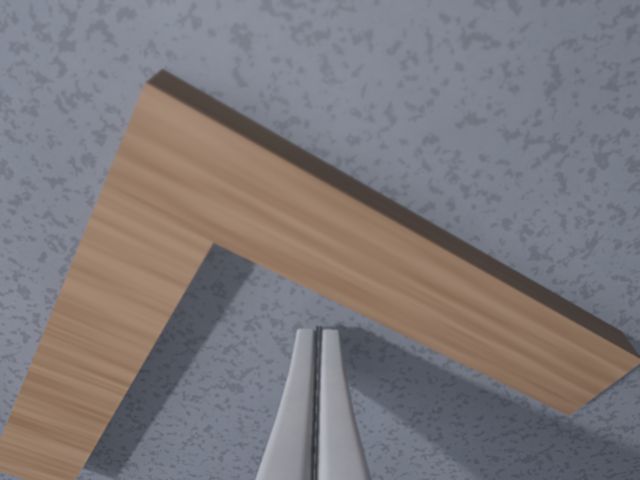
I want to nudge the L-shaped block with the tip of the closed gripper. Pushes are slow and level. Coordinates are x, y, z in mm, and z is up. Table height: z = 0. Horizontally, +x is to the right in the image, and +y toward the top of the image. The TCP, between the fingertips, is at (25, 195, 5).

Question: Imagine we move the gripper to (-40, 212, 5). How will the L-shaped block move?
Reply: It slides along with almost no turn.

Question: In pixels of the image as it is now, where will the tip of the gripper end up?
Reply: (87, 301)
